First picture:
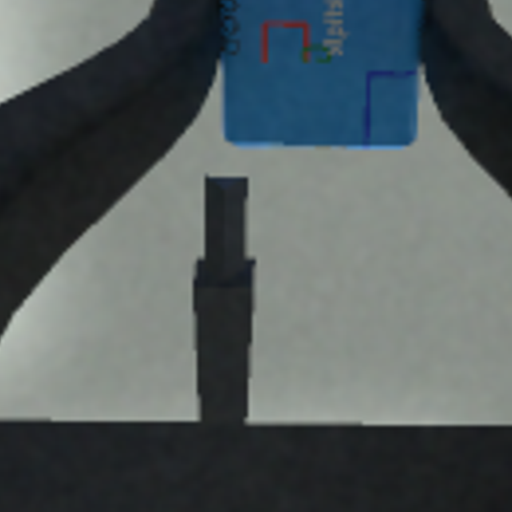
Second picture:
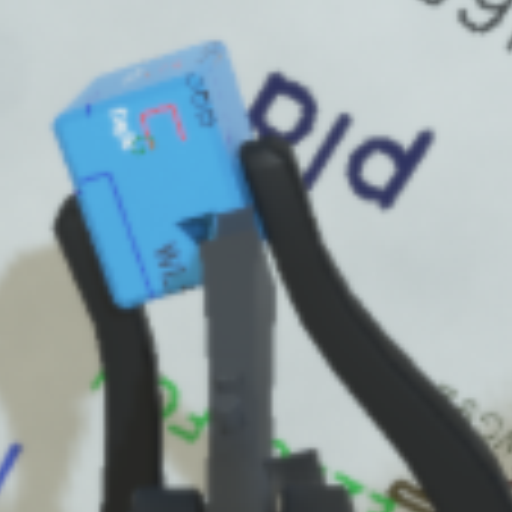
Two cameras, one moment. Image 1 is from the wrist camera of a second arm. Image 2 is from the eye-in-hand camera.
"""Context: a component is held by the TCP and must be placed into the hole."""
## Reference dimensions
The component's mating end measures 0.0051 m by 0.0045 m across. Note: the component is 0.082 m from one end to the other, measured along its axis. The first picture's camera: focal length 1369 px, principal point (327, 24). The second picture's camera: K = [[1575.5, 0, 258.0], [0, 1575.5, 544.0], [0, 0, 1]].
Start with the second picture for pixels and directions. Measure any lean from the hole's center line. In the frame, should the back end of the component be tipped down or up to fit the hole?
up
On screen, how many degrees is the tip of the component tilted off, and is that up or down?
15°, up
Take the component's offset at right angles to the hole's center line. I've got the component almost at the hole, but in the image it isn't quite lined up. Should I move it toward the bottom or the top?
bottom
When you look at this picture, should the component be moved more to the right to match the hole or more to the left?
left
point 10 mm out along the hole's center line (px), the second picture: (189, 248)
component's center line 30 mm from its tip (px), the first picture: (223, 409)
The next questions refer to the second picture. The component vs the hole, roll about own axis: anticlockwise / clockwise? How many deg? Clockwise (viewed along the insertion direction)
Hard to tell from this view: somewhere between 10 deg clockwise and 18 deg anticlockwise. A closer look or another angle would help.
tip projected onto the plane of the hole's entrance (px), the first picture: (223, 104)
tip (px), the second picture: (237, 219)
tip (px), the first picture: (225, 180)
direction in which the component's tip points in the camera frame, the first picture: [0.02, -0.97, -0.24]
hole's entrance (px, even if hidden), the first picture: (285, 114)
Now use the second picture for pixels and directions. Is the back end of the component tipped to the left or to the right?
right
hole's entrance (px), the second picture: (198, 229)
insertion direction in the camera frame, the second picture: [0.07, -0.43, 0.90]
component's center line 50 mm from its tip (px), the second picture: (241, 459)
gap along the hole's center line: 10.7 mm
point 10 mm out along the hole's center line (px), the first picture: (285, 186)
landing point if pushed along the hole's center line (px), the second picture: (244, 199)
